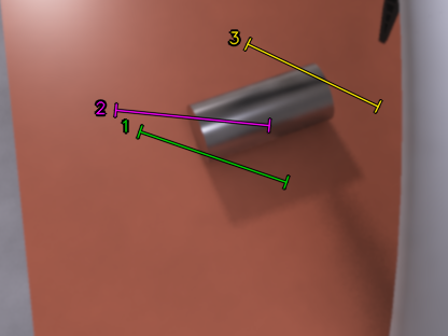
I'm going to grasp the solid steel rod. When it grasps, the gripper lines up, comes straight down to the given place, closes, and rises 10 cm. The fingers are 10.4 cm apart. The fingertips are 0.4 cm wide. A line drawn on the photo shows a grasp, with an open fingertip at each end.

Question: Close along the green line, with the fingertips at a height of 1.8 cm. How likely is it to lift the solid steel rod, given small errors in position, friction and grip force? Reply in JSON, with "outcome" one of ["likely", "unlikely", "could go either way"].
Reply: {"outcome": "unlikely"}
